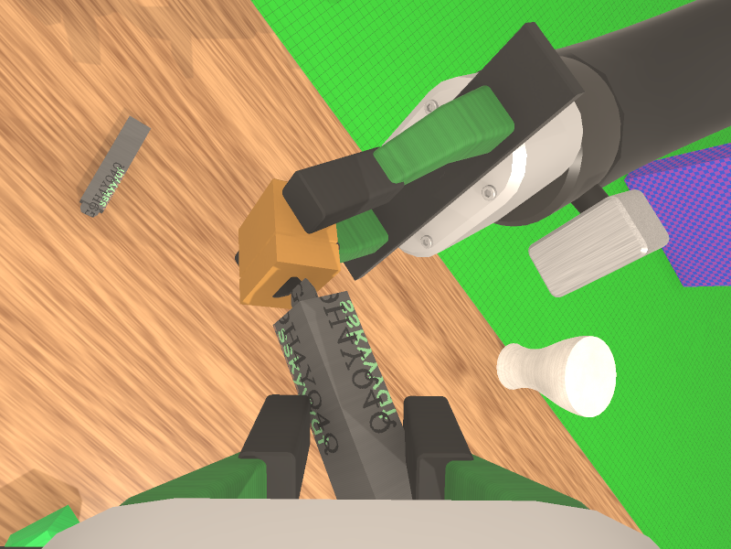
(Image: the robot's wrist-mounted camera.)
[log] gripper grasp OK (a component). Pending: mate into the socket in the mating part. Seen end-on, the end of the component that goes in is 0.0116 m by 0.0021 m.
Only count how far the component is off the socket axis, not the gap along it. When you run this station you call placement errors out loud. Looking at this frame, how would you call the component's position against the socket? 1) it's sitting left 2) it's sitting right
2
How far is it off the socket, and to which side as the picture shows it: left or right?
3.1 mm to the right
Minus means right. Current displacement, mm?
-3.1 mm
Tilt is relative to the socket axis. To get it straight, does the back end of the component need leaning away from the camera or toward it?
Toward the camera
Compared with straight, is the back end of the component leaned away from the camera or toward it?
Away from the camera
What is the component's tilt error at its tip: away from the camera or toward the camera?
The tip is off by 8° toward the camera.
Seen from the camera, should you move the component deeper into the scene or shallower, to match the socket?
Deeper
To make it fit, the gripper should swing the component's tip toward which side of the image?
Right
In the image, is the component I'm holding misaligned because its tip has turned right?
No
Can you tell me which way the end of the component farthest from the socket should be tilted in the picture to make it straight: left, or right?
Left
